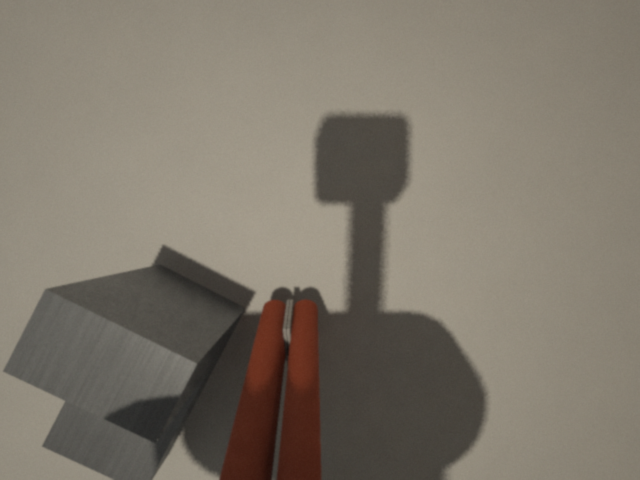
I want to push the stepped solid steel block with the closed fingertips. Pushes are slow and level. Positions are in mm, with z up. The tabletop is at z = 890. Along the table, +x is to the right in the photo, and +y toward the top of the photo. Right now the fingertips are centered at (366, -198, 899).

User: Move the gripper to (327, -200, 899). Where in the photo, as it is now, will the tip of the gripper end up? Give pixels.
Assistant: (207, 323)

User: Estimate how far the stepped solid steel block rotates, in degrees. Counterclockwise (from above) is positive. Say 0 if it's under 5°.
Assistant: 15

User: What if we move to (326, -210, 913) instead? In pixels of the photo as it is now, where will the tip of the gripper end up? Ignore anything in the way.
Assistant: (188, 362)

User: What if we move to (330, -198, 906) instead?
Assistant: (206, 325)

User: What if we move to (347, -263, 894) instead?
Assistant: (253, 445)
